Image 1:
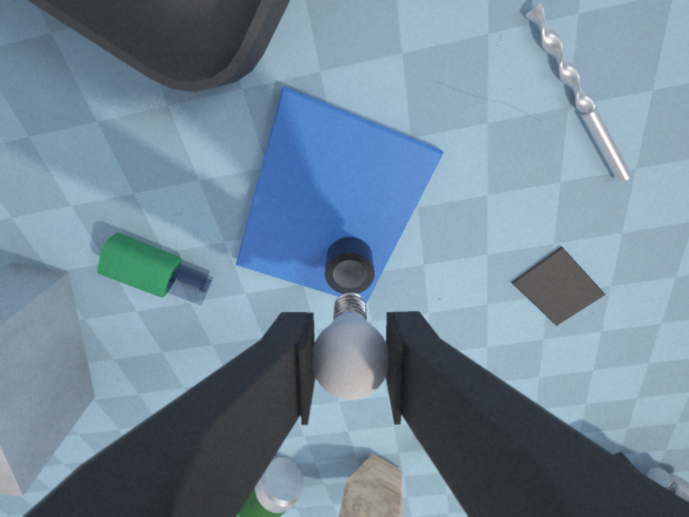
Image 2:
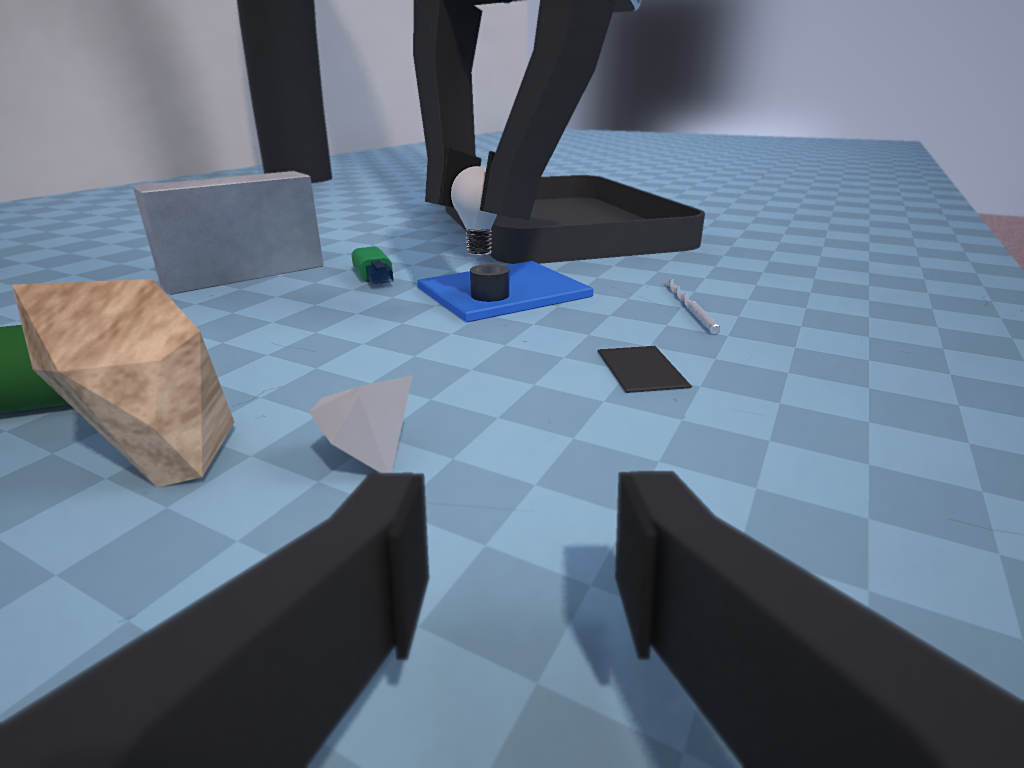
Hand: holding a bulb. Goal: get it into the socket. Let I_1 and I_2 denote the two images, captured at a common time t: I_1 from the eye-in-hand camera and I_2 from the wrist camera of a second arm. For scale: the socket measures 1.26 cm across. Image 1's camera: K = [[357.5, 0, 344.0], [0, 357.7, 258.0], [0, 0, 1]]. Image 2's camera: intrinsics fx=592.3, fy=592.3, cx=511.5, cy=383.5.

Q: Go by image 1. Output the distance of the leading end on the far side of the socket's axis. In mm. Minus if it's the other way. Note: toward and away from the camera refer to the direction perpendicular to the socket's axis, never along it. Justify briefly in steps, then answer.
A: Image 1: leading end at (349, 304), socket at (349, 274)
Image 2: leading end at (479, 252), socket at (489, 269)
Let g be the gap along the axis, d the offset away from image 1's camera, and s the offset to the right in image 1
s ≈ 0.0 mm
In image 1 it looks 11.1 mm out along the axis: 0.54 g + 0.84 d = 11.1
In image 2 it looks 7.6 mm out along the axis: 0.96 g - 0.21 d - 0.18 s = 7.6
Solving: g = 9.5 mm, d = 7.1 mm
So: +7.1

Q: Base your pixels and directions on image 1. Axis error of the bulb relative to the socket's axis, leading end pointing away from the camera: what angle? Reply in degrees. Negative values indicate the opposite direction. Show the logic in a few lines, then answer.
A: Leading end at (349, 304)
30 mm back along its center line: (350, 367)
If it were straight, that would be at (350, 367)
The difference has a component of 0.0 px closer to the camera
At about 2.42 px/mm, that's 0.0 / 2.42 = 0.0 mm
Its rear end leans asin(0.0 / 30) = 0° that way
So: 0
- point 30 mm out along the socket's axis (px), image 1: (350, 327)
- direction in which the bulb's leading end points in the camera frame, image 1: [0.01, -0.50, 0.86]
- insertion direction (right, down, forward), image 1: [0.01, -0.50, 0.86]
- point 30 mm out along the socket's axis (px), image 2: (488, 205)
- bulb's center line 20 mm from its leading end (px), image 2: (478, 208)
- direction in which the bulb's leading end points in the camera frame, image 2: [0.00, 0.89, 0.46]
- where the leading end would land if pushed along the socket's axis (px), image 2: (479, 272)
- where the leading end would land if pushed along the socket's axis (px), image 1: (349, 289)

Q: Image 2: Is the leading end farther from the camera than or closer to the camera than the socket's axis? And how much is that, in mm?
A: 5.3 mm closer

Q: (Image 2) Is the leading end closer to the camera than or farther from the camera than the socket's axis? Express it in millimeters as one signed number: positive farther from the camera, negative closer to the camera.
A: -5.3
